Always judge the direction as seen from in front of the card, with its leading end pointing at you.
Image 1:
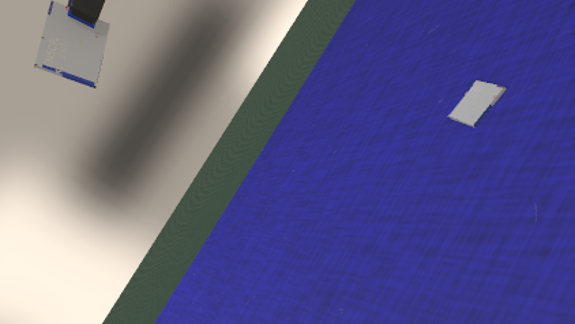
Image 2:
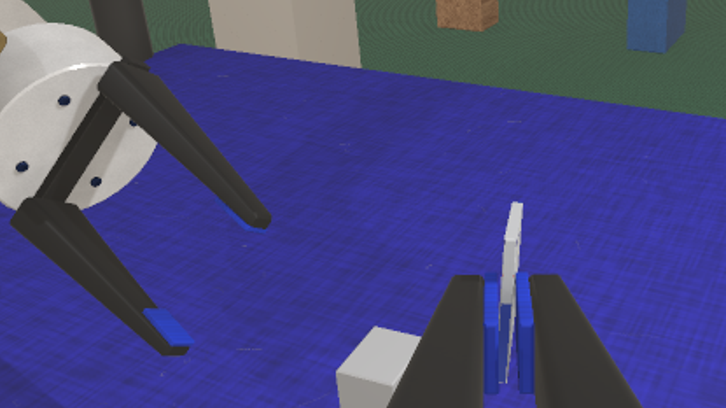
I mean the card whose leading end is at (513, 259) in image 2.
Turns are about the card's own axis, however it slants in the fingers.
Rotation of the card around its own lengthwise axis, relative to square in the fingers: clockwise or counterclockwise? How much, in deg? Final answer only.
4° counterclockwise

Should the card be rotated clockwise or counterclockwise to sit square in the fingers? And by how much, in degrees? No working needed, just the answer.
4° clockwise

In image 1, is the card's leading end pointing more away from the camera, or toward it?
toward
